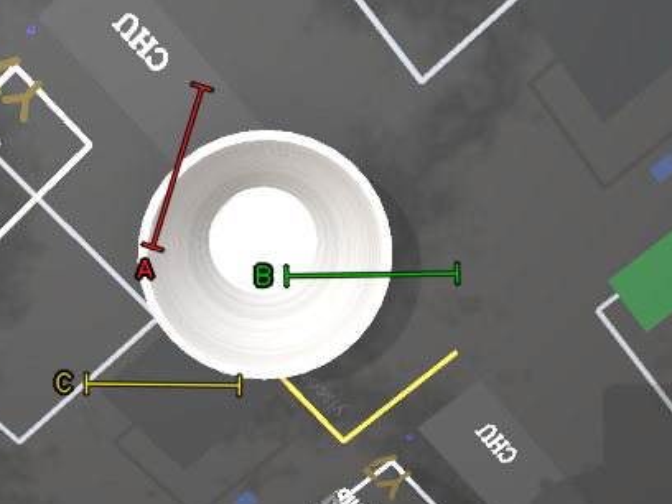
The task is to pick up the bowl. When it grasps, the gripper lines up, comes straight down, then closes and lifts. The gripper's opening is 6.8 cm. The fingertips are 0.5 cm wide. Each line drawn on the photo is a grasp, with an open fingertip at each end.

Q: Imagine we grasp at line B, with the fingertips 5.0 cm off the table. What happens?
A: The fingers miss it, and close on air.
